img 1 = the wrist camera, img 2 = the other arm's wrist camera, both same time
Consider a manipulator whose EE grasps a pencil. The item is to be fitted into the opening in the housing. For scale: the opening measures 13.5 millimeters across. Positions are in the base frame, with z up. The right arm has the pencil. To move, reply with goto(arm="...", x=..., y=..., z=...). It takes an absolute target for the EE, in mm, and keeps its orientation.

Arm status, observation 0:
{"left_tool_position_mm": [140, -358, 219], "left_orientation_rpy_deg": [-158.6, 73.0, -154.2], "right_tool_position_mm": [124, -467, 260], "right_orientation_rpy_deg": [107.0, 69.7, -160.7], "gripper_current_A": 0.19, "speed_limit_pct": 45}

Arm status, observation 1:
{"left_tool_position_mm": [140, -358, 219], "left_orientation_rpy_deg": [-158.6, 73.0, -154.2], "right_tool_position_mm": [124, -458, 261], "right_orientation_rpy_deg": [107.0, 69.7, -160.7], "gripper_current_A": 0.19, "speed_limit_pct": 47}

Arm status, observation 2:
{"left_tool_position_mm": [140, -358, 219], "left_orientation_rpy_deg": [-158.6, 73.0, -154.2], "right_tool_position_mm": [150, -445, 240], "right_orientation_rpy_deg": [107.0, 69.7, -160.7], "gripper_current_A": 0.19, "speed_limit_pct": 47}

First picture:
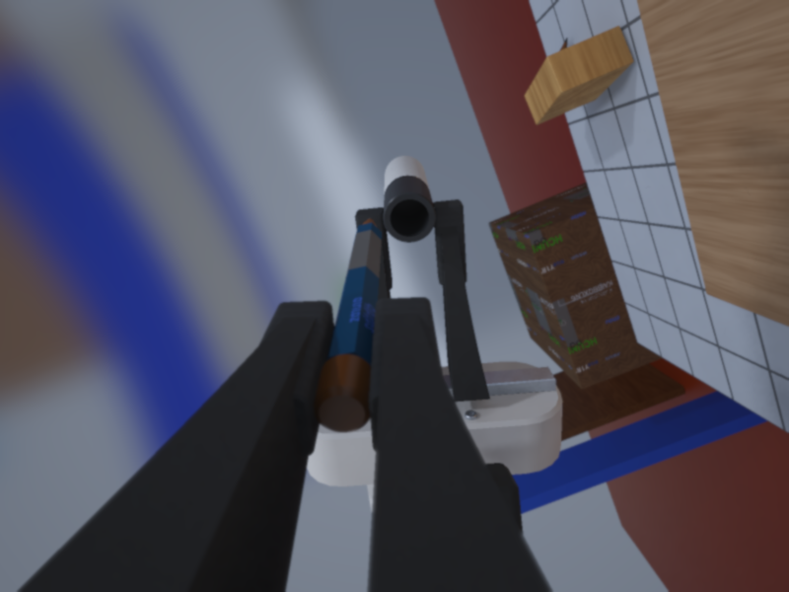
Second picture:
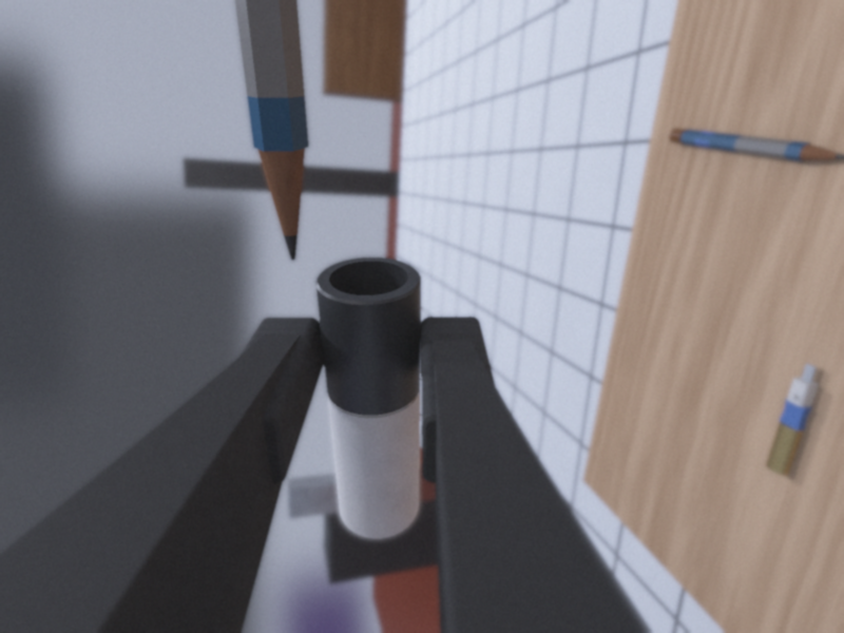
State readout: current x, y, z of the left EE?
[140, -358, 219]

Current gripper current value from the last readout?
0.19 A

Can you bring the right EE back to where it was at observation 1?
goto(arm="right", x=124, y=-458, z=261)
